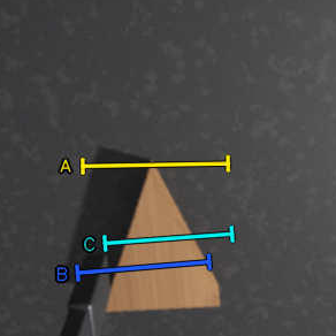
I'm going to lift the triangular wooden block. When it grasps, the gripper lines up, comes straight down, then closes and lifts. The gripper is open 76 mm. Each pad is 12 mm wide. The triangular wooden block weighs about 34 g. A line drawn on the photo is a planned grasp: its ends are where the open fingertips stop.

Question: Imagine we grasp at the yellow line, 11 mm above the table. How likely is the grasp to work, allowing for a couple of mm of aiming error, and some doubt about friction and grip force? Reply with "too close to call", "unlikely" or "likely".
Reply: likely
